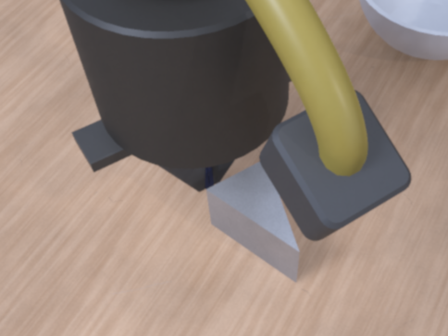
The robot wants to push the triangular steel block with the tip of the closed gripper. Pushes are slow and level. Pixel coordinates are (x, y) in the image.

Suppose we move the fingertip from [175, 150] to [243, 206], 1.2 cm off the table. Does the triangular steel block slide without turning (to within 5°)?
Yes.
